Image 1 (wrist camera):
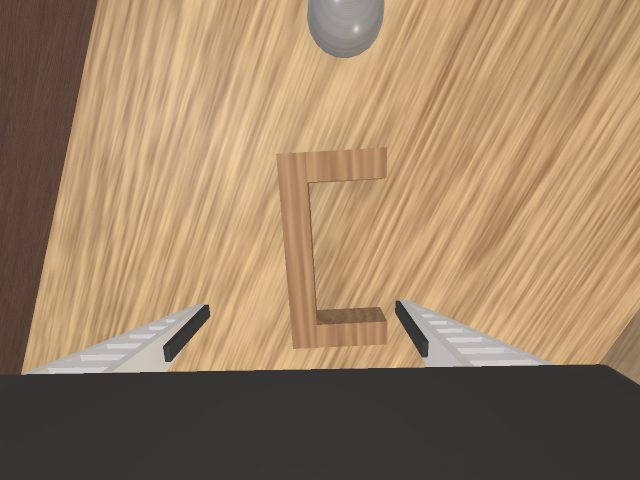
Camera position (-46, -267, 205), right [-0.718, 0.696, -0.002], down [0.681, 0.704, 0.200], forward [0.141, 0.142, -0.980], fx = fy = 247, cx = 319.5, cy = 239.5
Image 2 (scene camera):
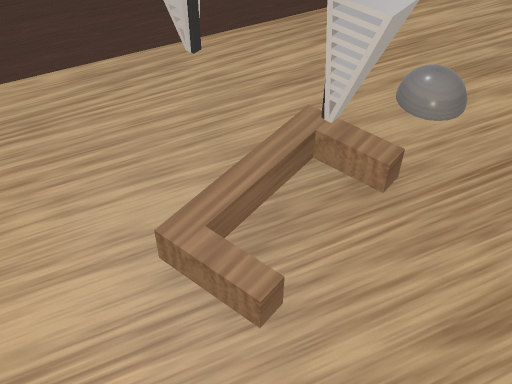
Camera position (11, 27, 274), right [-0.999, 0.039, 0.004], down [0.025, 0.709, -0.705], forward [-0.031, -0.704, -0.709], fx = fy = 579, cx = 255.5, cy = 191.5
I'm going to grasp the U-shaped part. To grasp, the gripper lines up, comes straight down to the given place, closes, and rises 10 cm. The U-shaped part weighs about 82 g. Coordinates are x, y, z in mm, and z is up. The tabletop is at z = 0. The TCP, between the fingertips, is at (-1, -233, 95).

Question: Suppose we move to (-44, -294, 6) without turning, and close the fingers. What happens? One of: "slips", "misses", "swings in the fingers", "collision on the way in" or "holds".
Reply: collision on the way in

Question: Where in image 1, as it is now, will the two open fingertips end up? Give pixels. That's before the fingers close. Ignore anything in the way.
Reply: (236, 167) and (351, 165)
